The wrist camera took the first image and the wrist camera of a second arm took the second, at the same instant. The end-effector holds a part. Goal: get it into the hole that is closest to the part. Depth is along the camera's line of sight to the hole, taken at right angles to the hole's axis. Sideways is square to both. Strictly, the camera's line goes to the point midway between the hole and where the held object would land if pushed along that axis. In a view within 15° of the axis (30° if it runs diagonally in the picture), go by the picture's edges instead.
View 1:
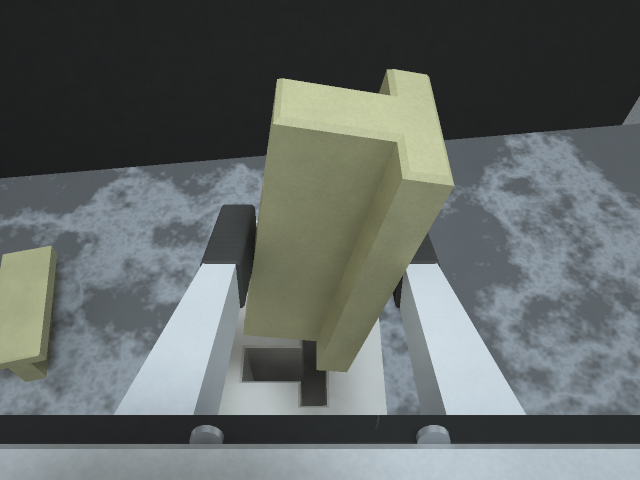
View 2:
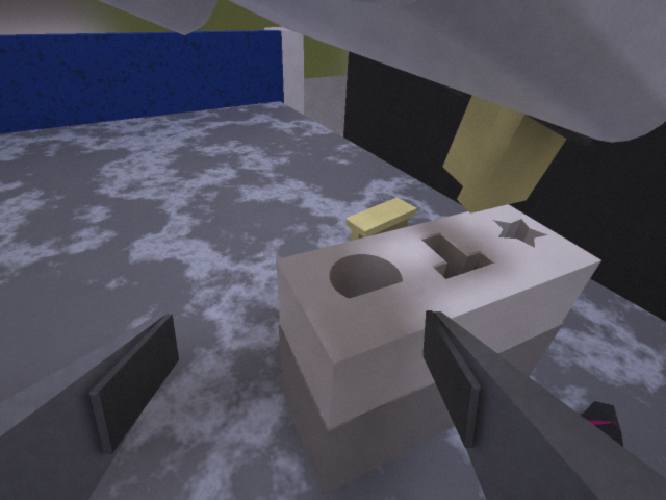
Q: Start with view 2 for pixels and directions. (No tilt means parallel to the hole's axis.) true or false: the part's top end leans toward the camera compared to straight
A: true
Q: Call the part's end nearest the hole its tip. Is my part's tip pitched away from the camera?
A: Yes.
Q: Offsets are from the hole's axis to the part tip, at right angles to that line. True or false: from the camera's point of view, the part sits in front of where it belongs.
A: True
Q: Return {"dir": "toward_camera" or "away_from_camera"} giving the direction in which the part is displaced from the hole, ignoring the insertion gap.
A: {"dir": "toward_camera"}
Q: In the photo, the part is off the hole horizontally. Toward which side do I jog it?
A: The left side
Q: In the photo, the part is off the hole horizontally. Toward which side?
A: The right side
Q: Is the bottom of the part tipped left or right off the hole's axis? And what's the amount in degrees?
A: Left, 8.4°
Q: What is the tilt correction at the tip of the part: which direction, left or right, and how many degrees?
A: Right, 8.4°
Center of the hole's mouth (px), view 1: [284, 363]
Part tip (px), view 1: [295, 321]
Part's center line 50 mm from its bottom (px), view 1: [322, 235]
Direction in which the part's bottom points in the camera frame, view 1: [-0.18, 0.61, 0.77]
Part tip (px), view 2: [474, 186]
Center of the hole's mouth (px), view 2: [450, 251]
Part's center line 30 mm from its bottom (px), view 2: [502, 130]
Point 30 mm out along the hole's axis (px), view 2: [463, 208]
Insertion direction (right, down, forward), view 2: [-0.04, 0.79, 0.61]
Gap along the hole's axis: 47.1 mm
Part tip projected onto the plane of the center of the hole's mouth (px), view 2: [451, 259]
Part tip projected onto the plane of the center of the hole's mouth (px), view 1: [299, 373]
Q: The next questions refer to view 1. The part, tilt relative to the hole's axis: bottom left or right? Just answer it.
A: Left
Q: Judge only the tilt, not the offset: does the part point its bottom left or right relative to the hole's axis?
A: Left
